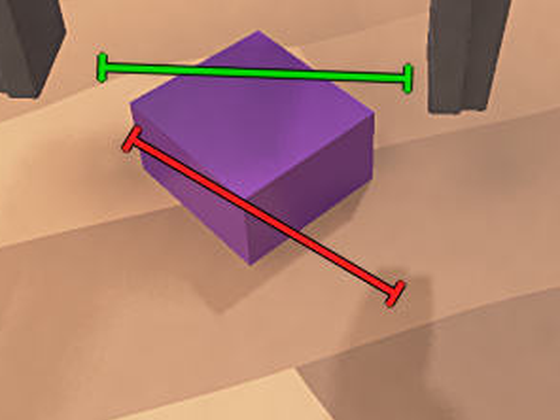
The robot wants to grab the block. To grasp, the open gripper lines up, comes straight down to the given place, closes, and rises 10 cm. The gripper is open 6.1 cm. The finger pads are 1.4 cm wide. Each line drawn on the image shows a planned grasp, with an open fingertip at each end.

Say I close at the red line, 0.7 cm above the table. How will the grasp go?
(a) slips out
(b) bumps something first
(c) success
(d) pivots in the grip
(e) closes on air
c
